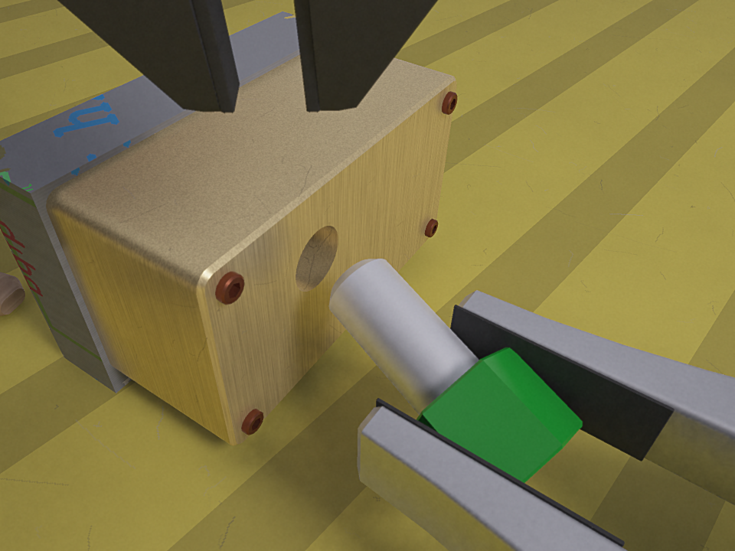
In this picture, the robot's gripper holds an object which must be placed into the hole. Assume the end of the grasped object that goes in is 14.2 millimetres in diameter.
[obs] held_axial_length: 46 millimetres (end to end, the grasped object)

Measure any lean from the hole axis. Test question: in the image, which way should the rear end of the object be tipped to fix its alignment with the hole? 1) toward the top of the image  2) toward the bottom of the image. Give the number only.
1

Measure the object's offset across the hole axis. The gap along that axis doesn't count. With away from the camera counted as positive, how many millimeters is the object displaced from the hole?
-2.9 mm
